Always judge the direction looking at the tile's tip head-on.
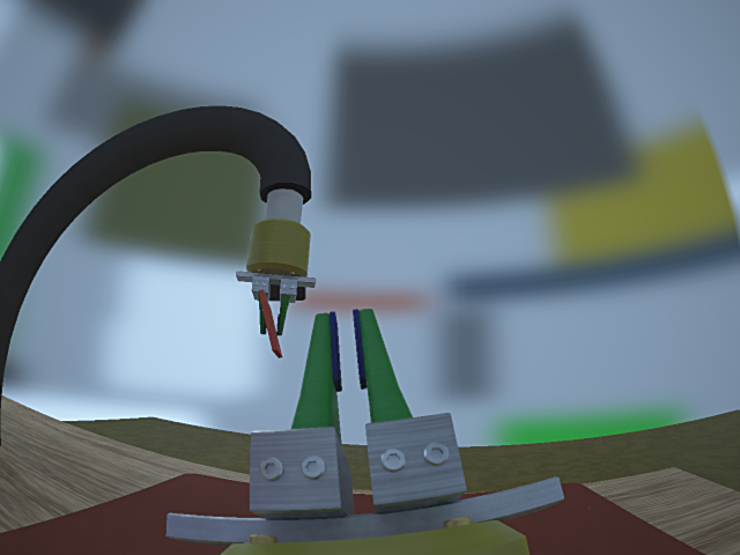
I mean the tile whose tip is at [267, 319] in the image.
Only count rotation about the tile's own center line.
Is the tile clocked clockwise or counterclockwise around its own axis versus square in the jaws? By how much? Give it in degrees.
Counterclockwise, 18°
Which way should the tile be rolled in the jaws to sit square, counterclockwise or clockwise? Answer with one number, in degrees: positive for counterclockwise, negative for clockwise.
-18
